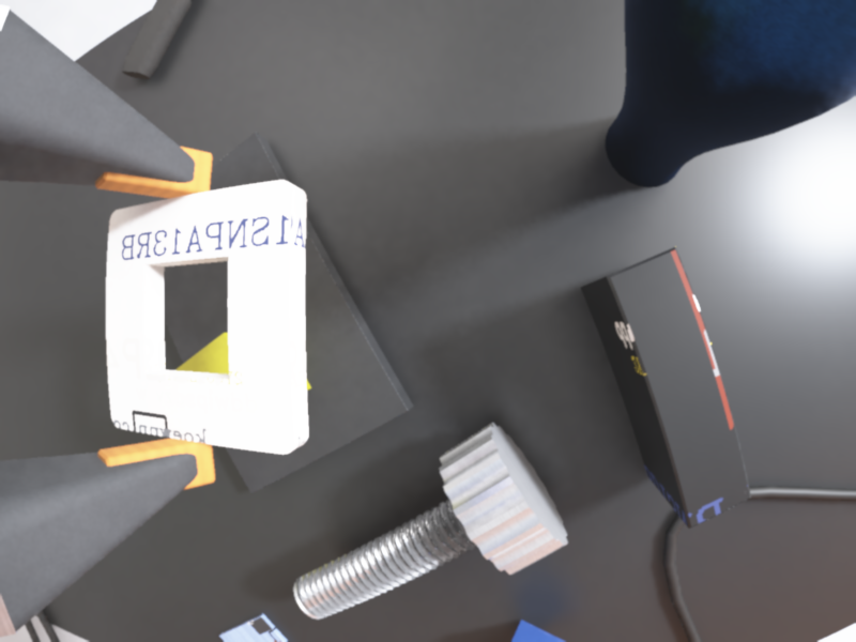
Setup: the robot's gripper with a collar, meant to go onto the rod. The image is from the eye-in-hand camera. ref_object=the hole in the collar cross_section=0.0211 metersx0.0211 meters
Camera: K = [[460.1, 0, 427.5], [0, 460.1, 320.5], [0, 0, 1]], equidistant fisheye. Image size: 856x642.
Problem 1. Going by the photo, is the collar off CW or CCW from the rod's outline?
It's off 30° CW.

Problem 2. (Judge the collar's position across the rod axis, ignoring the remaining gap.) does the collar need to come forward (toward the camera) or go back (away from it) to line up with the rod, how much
back, 18.9 mm

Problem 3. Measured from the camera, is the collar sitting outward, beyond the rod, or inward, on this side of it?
Inward

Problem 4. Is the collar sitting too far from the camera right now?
No

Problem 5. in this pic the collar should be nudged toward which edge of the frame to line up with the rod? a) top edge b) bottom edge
b
